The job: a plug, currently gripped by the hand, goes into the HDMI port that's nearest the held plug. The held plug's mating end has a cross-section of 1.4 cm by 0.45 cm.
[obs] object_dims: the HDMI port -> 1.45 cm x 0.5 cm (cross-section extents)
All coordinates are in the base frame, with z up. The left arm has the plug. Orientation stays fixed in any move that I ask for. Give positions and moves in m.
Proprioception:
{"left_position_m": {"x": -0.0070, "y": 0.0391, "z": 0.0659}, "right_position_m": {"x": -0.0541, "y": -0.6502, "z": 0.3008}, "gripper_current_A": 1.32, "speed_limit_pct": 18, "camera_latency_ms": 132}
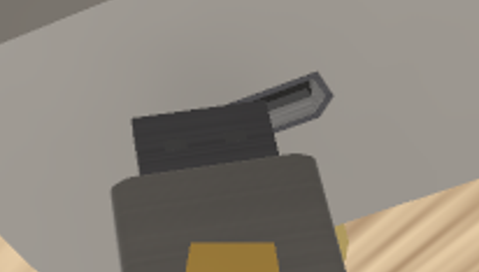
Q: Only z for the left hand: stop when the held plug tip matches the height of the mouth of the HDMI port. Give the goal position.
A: {"x": -0.0070, "y": 0.0391, "z": 0.0622}
